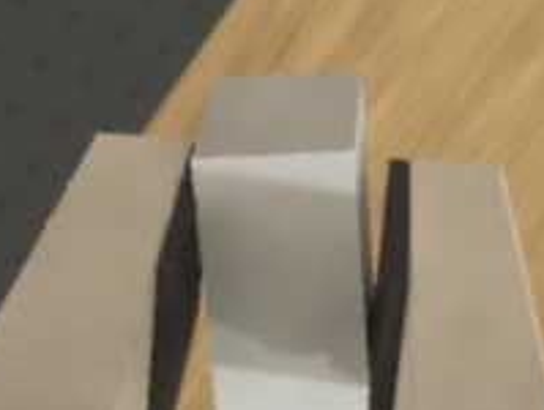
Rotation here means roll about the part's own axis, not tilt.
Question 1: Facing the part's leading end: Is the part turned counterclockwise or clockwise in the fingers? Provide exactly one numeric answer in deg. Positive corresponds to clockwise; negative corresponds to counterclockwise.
8.6
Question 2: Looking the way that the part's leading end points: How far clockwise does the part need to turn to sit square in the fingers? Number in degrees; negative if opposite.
8.6
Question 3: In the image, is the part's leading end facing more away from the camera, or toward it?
Away
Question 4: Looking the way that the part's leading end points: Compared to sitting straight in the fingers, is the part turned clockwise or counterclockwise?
Counterclockwise
